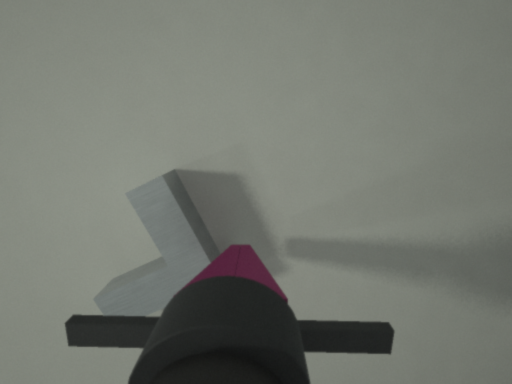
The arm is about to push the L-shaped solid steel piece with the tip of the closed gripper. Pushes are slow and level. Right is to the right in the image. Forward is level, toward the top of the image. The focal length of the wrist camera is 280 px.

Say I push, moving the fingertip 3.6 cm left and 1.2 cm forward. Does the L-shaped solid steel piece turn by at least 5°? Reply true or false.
true

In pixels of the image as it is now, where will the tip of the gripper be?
[183, 236]

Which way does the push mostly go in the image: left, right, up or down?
left
